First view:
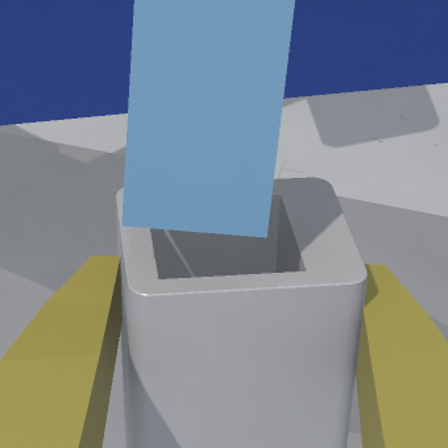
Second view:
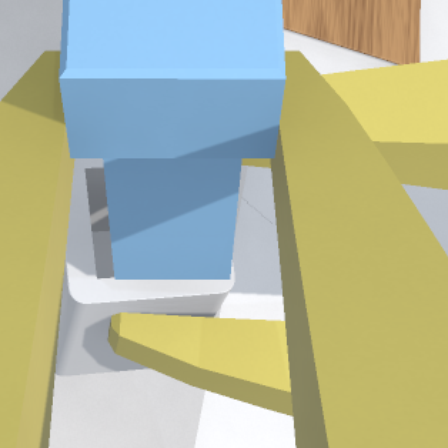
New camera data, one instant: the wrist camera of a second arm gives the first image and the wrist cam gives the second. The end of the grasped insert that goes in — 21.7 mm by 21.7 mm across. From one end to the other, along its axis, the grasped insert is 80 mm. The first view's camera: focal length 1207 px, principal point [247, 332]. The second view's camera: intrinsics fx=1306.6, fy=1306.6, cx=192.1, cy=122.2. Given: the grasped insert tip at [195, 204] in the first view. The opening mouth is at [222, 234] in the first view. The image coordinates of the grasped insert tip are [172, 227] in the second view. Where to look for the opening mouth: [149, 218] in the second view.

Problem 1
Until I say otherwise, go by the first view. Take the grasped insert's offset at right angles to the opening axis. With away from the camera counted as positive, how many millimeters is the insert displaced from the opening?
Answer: -3.5 mm

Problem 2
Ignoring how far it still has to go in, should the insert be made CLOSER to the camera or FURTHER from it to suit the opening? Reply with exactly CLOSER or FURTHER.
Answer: FURTHER

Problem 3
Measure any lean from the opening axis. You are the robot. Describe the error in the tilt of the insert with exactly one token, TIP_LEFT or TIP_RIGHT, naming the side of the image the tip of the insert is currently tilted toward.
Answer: TIP_LEFT

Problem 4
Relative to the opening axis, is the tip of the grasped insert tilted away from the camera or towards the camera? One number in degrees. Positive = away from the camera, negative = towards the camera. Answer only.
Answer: -9

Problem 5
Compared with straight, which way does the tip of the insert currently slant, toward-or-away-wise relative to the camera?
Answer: Toward the camera

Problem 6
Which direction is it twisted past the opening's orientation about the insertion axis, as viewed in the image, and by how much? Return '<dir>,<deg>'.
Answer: clockwise,8

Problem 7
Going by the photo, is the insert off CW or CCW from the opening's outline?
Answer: It's off 8° CW.

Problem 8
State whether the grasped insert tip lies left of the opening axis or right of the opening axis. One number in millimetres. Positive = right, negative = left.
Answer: -4.6

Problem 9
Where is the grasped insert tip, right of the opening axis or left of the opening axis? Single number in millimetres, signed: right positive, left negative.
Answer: -4.6
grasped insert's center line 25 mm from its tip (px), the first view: [208, 46]
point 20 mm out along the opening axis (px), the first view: [226, 124]
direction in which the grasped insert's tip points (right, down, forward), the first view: [-0.10, 0.88, 0.47]
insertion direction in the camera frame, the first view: [-0.04, 0.80, 0.61]
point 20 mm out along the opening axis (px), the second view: [164, 178]
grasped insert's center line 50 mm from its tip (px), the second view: [172, 92]
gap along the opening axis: 7.8 mm
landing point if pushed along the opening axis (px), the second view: [166, 241]
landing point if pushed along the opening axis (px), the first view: [194, 246]

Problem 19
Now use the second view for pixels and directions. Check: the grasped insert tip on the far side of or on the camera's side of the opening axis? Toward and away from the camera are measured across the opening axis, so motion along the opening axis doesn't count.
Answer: camera's side

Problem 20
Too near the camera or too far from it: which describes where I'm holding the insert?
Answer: Too near the camera.
